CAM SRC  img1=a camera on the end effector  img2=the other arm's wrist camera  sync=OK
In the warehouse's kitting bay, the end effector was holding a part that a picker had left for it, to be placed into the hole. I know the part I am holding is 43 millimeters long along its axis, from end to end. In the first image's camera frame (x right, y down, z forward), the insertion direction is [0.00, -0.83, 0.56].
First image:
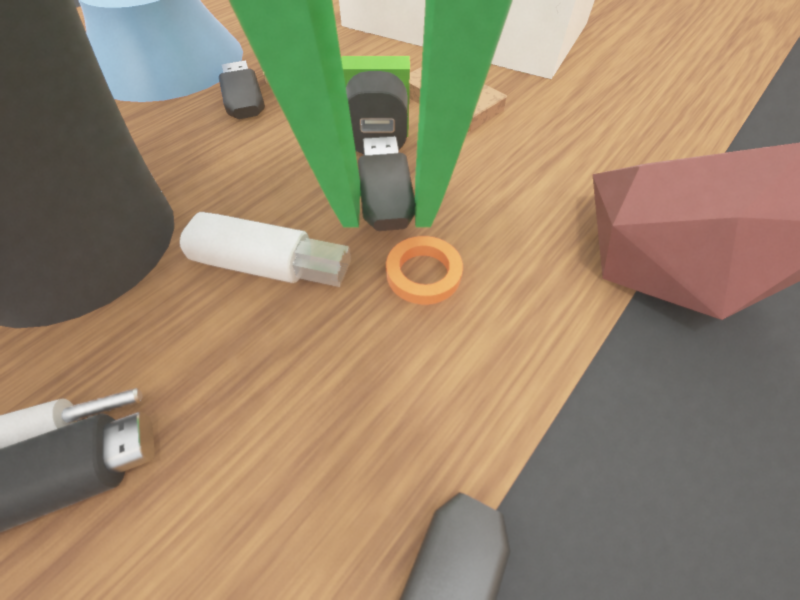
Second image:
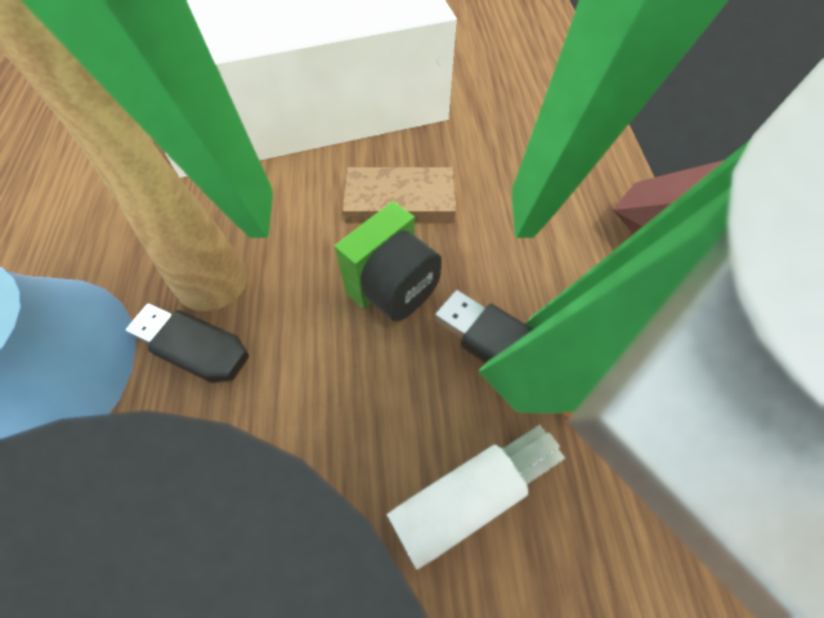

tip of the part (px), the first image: [379, 142]
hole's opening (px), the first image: [377, 125]
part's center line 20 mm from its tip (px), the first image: [384, 177]
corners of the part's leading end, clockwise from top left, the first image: [363, 138], [395, 136], [395, 146], [364, 149]
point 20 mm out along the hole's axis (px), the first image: [375, 157]
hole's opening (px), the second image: [418, 287]
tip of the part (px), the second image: [445, 304]
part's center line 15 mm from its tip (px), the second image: [482, 329]
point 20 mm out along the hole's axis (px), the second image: [462, 323]
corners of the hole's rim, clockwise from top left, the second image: [406, 295], [431, 272], [431, 280], [406, 302]
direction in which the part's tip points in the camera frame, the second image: [-0.79, -0.54, 0.31]
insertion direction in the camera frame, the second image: [-0.71, -0.61, 0.34]
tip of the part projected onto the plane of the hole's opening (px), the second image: [421, 285]
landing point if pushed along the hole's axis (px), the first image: [380, 125]
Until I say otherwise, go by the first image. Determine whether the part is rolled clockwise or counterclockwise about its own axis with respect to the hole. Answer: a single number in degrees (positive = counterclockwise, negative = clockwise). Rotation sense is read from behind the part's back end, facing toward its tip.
0
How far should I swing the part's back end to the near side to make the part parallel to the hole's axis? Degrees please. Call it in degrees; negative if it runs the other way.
-1
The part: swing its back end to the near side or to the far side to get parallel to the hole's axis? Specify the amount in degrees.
far side, 1°
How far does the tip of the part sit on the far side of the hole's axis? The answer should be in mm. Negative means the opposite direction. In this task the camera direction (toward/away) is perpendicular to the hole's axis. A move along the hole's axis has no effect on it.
-0.2
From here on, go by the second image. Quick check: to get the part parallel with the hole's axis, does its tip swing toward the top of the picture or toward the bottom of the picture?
up
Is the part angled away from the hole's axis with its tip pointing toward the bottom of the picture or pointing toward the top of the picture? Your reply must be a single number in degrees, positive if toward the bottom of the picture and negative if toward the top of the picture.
6
